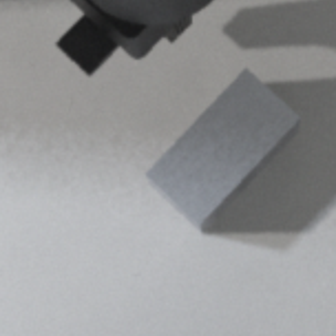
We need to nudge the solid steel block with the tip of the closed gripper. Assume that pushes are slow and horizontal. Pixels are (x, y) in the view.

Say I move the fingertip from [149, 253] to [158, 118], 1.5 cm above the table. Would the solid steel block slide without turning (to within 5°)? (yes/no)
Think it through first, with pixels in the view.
In the view, it goes mostly up.
The center of mass is at [223, 152].
The push's line passes left of the center of mass.
Pushing up, left of the center of mass, turns it clockwise.
Answer: no
